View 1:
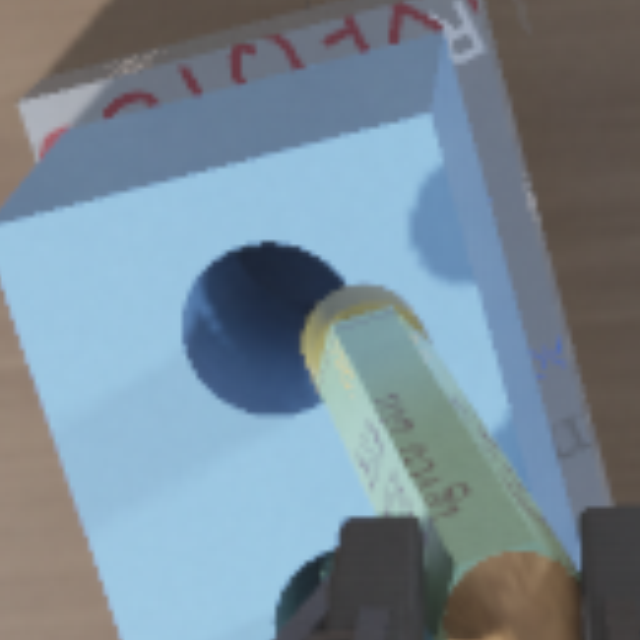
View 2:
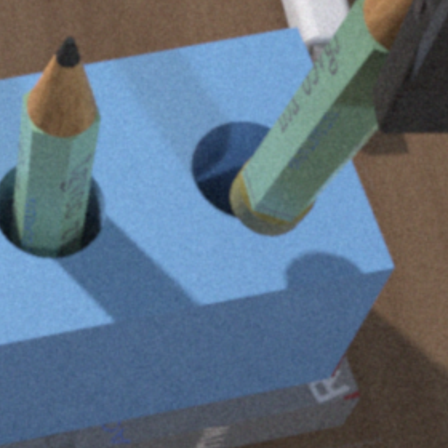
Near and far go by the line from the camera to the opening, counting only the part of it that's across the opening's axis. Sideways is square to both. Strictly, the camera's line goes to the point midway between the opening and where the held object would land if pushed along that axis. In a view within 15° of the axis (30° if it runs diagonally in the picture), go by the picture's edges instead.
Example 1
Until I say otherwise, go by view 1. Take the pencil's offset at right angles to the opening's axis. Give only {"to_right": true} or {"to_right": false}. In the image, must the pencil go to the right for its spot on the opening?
{"to_right": false}

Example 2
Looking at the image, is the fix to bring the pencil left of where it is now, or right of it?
The fix is to bring it left.

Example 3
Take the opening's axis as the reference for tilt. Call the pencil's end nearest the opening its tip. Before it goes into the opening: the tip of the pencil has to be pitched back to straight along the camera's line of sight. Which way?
Toward the lens

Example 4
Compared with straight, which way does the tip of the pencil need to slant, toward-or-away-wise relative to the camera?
Toward the camera

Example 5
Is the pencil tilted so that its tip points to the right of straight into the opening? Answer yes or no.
no

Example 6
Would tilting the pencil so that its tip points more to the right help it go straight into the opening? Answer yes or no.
yes

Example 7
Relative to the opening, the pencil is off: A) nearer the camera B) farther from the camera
A

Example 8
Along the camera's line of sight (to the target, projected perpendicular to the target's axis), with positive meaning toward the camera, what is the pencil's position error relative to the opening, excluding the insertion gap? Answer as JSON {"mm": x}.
{"mm": 3.5}

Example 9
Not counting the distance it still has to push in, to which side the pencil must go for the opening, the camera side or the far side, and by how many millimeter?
To the far side, 3.5 mm.
